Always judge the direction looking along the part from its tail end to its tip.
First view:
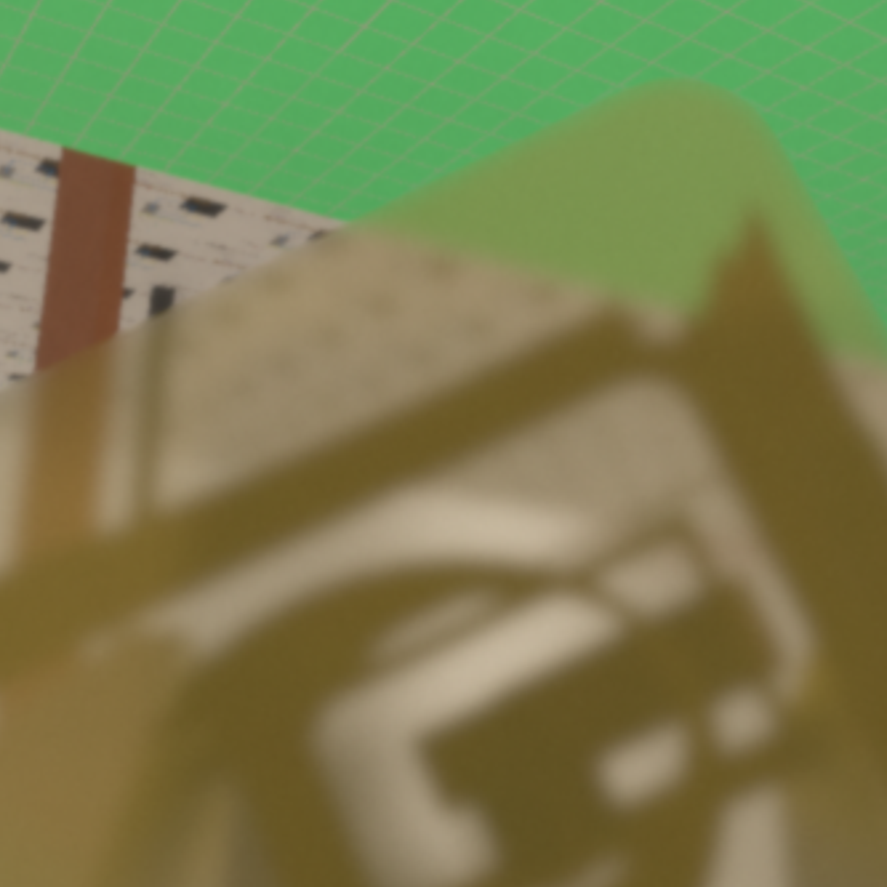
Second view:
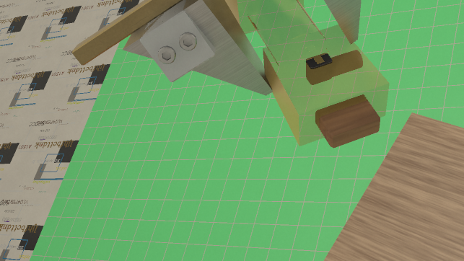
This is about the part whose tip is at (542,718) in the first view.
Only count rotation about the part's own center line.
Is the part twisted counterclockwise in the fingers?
yes
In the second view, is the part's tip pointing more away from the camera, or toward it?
toward
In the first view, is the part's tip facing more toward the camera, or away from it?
away
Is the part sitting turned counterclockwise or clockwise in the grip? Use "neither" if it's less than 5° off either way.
counterclockwise
